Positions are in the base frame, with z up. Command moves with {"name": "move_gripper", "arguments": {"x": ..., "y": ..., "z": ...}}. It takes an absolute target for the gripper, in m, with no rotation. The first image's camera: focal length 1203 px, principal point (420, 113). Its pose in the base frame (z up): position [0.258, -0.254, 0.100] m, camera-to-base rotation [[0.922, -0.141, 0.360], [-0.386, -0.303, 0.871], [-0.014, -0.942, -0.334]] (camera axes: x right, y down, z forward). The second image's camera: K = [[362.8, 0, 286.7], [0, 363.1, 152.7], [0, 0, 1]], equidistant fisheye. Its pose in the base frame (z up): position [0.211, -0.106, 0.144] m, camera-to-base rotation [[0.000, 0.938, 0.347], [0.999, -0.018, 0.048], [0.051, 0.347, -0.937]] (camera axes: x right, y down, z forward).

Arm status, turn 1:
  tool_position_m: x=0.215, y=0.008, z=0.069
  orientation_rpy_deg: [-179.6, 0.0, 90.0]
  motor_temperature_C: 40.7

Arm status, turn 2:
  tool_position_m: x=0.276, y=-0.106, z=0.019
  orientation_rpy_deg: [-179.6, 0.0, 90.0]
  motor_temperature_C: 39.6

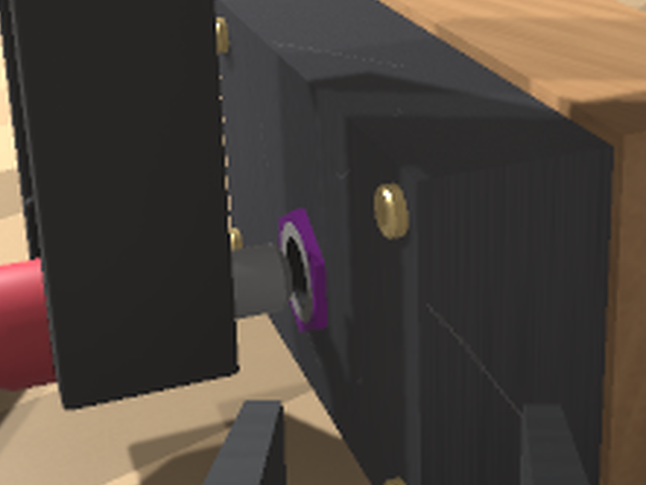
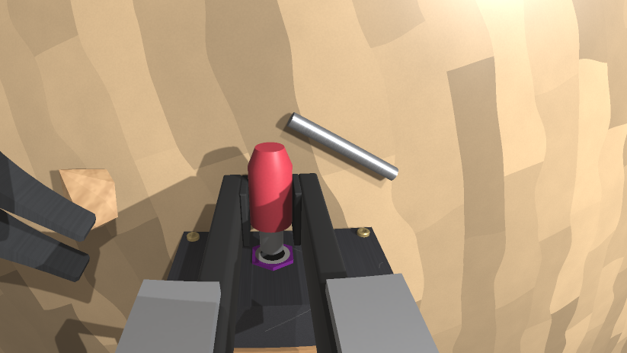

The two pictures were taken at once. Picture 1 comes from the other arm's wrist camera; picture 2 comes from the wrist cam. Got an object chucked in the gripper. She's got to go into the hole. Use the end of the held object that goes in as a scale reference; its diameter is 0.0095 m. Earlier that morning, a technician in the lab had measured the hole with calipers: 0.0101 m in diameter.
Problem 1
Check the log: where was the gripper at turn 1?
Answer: x=0.215, y=0.008, z=0.069

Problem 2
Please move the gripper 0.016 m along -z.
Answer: {"name": "move_gripper", "arguments": {"x": 0.276, "y": -0.106, "z": 0.003}}
